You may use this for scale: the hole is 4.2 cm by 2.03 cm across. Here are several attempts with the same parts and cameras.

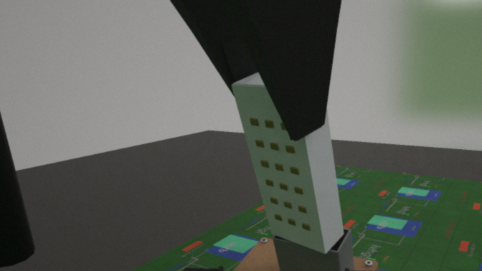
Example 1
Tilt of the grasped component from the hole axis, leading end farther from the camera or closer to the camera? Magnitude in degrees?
Farther, 1°

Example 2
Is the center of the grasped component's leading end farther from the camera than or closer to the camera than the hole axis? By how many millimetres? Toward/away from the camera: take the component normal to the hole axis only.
Closer, 1.0 mm

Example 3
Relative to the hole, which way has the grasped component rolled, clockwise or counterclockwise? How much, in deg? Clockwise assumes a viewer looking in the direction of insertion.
Clockwise, 11°

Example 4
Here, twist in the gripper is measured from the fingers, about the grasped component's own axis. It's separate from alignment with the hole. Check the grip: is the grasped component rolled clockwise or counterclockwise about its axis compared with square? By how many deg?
Counterclockwise, 19°
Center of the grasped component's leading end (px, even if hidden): (307, 234)

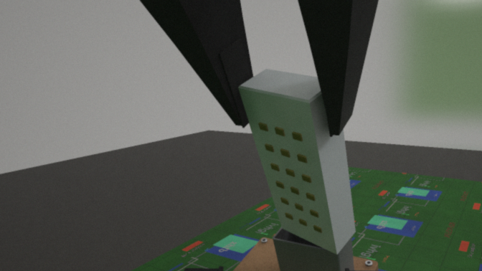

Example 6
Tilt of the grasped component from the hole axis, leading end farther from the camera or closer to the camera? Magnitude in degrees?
Farther, 10°

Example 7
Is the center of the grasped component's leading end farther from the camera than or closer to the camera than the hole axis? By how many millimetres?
Closer, 2.6 mm

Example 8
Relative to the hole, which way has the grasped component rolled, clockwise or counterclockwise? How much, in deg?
Clockwise, 13°

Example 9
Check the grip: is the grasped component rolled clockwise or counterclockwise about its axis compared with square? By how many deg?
Clockwise, 13°
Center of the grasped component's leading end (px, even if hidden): (318, 230)

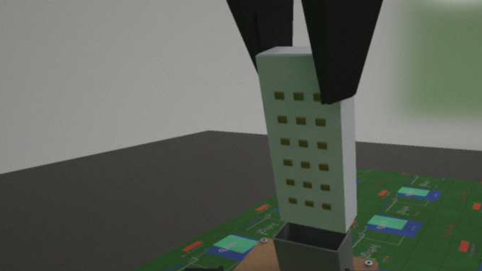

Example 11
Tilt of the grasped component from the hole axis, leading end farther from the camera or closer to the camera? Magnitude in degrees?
0°

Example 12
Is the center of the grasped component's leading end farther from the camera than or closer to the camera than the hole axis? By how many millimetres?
Closer, 0.8 mm

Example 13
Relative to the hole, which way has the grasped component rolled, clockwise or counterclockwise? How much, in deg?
Counterclockwise, 1°

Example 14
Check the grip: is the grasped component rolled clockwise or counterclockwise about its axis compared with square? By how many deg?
Counterclockwise, 28°
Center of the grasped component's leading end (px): (318, 218)

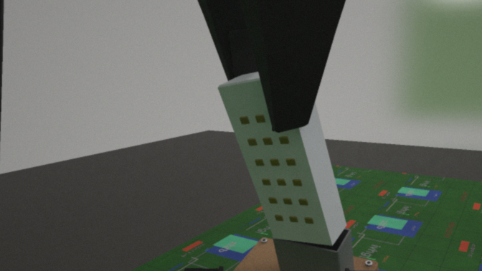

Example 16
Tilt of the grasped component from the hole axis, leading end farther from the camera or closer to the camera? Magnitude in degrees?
Closer, 4°

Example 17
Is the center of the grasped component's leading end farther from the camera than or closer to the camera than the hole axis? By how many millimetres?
Closer, 2.9 mm

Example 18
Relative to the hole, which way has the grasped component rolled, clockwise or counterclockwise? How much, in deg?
Clockwise, 3°

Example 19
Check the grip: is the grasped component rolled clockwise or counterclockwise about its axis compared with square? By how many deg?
Counterclockwise, 32°
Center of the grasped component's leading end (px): (309, 232)

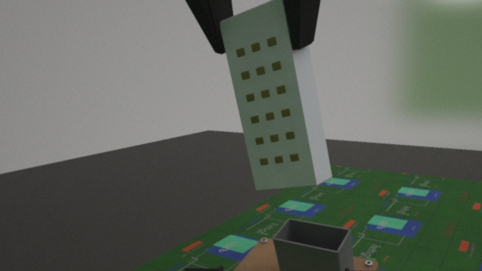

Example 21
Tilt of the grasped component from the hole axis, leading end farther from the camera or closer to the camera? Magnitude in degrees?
Closer, 20°

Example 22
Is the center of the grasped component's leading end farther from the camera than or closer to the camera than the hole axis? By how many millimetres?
Farther, 6.9 mm

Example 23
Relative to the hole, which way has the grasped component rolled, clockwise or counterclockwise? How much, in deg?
0°

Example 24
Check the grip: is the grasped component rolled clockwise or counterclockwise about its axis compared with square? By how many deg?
Clockwise, 2°
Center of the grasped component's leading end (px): (294, 184)

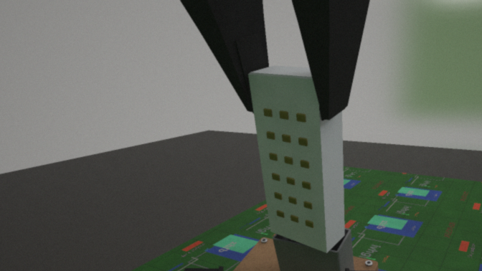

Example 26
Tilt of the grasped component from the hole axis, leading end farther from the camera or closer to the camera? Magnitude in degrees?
Closer, 2°

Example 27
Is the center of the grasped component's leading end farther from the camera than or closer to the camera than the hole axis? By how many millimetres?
Closer, 3.0 mm

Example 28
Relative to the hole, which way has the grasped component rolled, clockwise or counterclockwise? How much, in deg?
Clockwise, 10°

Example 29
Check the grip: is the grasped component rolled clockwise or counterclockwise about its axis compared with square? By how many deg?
0°
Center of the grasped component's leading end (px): (307, 234)

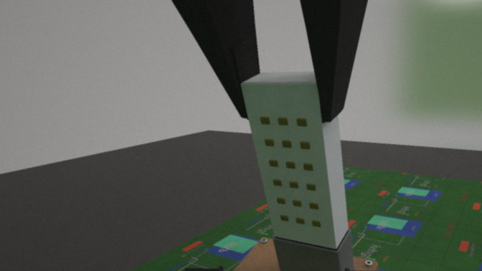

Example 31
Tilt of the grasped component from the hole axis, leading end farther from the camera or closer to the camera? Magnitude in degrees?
0°

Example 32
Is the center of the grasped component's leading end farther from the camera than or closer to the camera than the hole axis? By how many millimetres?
0.0 mm

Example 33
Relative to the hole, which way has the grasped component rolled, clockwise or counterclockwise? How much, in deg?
0°

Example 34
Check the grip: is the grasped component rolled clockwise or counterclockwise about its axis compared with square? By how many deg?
0°
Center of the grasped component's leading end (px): (311, 233)

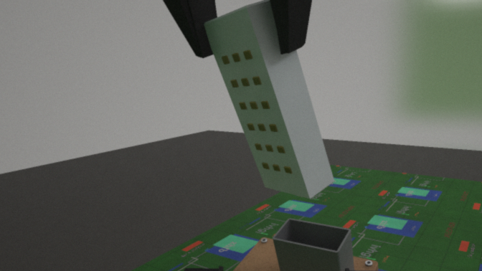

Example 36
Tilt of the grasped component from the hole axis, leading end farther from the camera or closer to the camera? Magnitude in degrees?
Closer, 5°

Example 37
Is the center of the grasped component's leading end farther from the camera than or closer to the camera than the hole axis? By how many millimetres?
Farther, 6.3 mm

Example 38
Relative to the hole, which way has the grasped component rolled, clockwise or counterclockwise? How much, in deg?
Clockwise, 20°

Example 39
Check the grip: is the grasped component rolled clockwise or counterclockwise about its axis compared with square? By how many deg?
Clockwise, 20°
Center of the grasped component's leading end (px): (298, 185)
